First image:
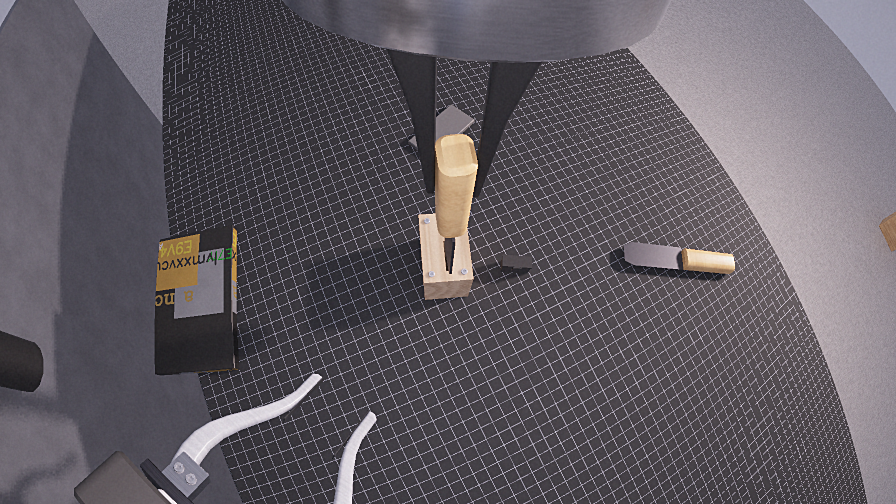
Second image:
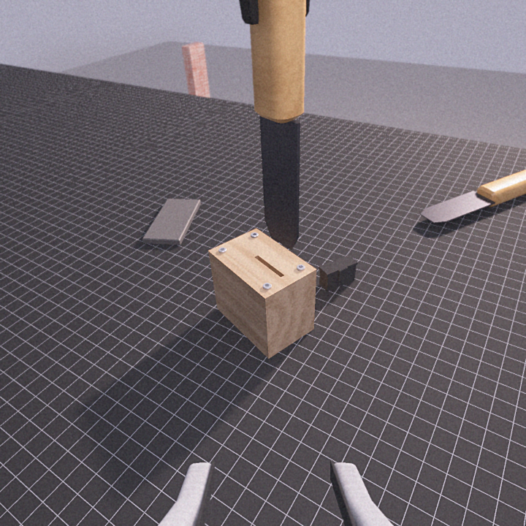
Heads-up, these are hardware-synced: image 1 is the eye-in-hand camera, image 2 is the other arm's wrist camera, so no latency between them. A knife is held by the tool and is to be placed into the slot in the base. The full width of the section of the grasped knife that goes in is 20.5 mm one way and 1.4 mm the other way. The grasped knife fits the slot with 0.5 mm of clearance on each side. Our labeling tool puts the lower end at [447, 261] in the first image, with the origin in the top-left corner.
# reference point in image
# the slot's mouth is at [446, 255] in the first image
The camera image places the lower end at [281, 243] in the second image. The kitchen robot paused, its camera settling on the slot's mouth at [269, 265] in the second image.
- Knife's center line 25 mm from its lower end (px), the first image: [448, 247]
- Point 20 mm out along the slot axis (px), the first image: [447, 244]
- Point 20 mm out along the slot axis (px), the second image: [267, 232]
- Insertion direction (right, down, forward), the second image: [0.04, 0.79, 0.62]
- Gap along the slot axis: 20.6 mm
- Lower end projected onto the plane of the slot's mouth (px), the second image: [282, 278]
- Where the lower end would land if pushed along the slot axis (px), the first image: [446, 272]

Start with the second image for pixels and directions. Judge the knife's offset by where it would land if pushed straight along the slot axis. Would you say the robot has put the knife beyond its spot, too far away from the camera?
No

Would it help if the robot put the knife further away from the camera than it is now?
Yes

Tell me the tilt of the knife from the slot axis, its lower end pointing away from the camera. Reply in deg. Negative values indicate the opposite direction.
1

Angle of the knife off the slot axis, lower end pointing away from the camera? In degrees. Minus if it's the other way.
1

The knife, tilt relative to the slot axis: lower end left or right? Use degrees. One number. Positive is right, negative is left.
0

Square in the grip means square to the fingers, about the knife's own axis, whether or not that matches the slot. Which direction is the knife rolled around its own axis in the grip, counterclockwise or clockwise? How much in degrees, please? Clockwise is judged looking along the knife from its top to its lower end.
13° counterclockwise

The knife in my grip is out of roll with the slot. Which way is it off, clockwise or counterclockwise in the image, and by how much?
Counterclockwise, by 3°.

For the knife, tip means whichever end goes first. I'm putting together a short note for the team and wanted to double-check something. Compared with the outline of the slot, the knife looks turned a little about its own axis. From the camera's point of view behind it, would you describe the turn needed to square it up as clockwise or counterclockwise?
Clockwise

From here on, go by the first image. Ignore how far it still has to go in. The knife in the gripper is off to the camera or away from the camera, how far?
To the camera, 11.6 mm.

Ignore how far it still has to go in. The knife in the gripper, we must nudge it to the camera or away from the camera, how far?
Away from the camera, 11.6 mm.
